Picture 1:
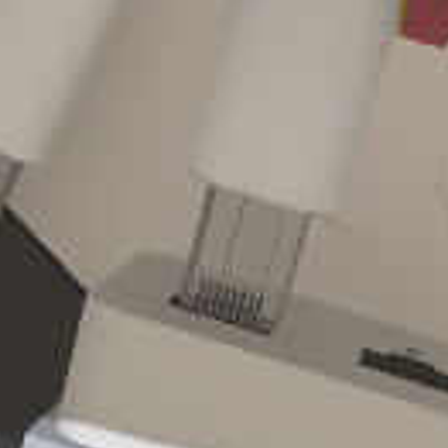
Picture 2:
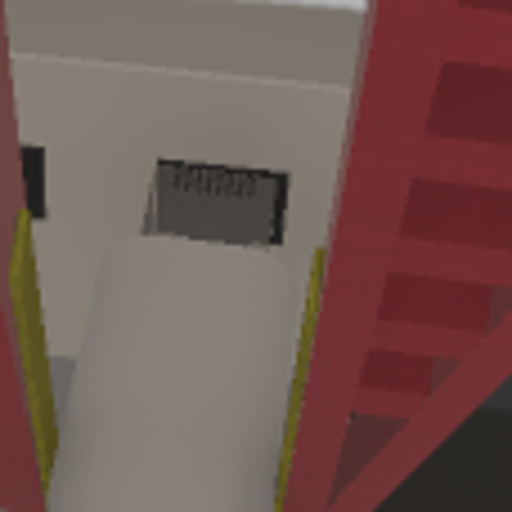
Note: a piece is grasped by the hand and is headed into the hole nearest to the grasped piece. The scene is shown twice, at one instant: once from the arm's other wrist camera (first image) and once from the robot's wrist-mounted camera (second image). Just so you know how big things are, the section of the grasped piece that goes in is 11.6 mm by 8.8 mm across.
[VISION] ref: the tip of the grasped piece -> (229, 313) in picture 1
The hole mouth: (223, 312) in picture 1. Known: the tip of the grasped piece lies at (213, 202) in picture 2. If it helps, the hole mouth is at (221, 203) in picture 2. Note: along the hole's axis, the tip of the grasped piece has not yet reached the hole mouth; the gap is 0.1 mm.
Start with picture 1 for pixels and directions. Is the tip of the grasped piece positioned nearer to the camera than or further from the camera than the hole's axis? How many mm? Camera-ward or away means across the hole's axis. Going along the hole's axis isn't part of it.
nearer, 0.1 mm

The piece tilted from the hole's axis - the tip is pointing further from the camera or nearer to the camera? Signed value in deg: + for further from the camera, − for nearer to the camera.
0.0

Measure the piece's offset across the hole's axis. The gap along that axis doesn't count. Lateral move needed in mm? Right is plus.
-0.7 mm

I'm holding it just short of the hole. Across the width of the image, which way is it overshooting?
To the right.

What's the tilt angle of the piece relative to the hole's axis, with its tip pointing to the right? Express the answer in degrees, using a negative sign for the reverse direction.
0.0
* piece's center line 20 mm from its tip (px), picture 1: (275, 149)
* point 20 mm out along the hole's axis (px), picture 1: (268, 149)
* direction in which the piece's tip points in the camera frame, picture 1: [-0.28, 0.91, 0.30]
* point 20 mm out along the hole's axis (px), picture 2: (199, 333)
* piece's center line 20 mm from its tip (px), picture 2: (191, 332)
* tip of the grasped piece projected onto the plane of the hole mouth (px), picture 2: (214, 201)
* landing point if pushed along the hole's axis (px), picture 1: (229, 314)
